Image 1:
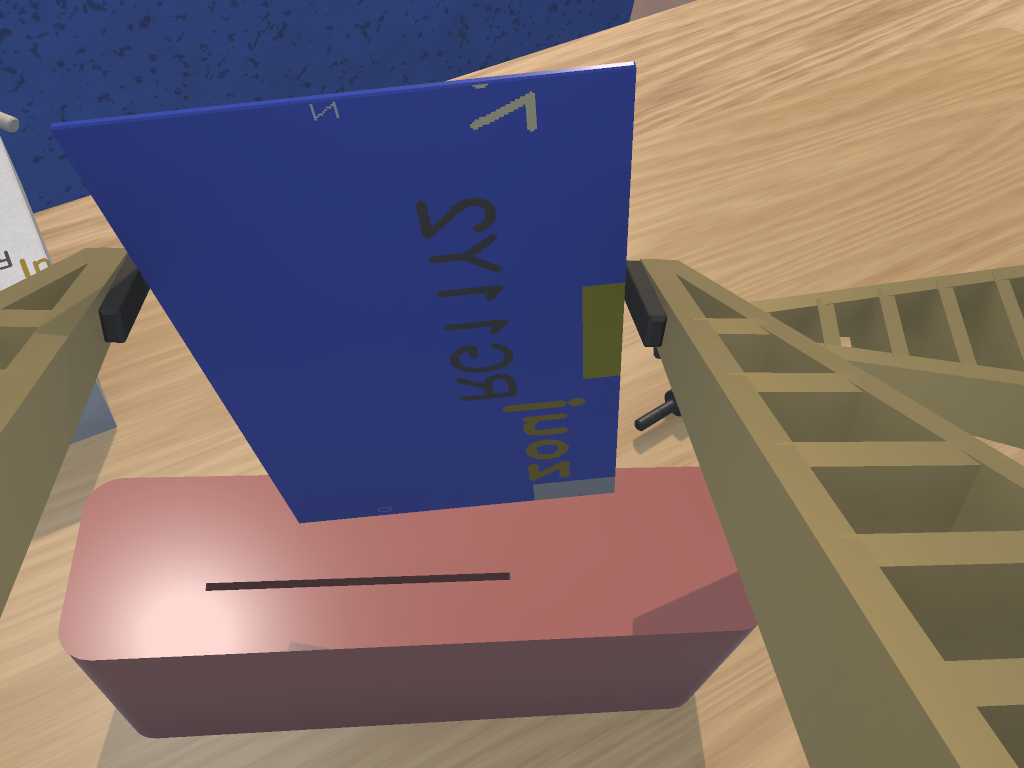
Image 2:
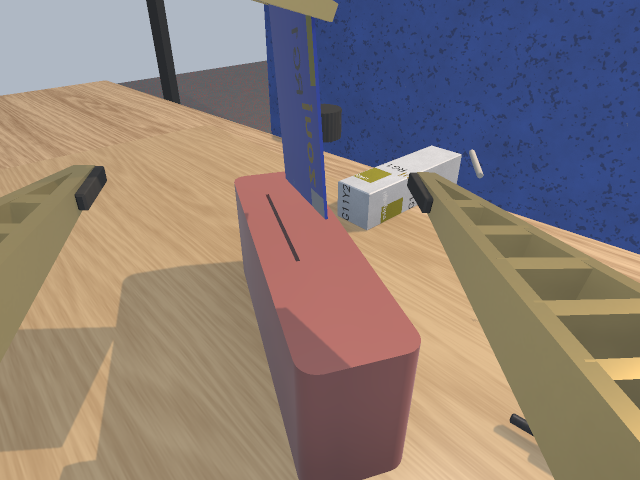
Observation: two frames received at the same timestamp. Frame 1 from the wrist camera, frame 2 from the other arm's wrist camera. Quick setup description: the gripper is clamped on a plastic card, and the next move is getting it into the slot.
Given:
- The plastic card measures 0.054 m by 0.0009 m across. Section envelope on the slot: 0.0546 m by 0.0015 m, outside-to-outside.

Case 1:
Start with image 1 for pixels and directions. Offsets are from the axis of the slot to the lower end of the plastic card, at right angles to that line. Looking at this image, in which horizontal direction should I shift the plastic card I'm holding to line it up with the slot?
To the left.

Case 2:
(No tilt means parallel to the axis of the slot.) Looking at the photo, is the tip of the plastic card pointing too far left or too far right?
It's pointing too far right.

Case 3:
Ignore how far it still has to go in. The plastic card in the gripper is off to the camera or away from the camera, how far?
Away from the camera, 6 mm.
